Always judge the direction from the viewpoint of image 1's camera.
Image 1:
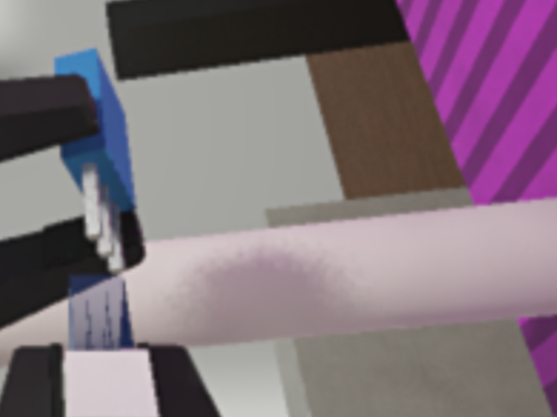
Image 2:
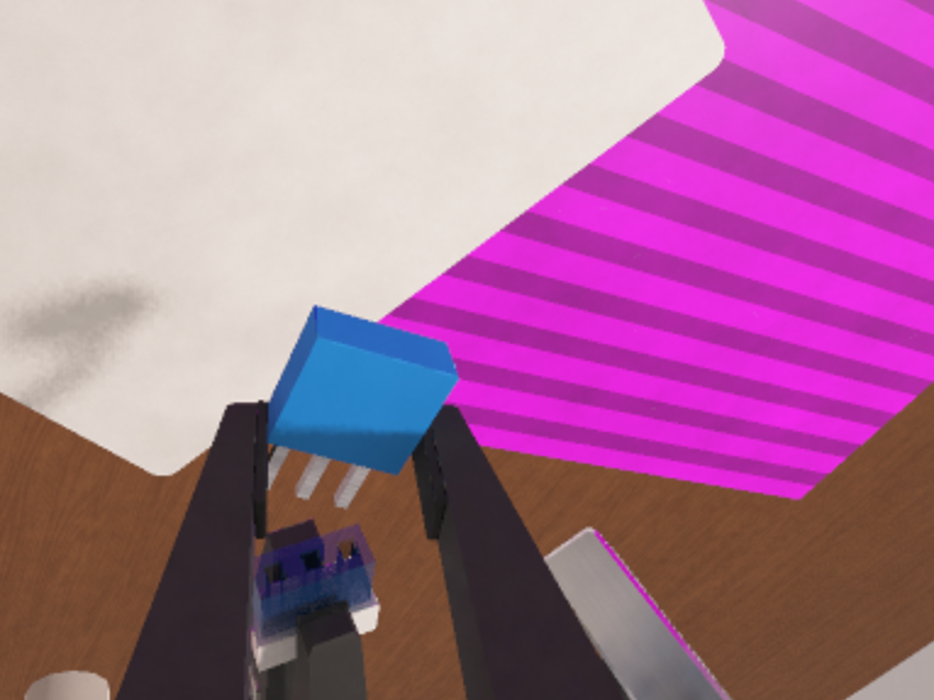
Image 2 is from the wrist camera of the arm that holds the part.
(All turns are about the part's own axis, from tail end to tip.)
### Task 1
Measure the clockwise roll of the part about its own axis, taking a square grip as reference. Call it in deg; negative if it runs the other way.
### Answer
1
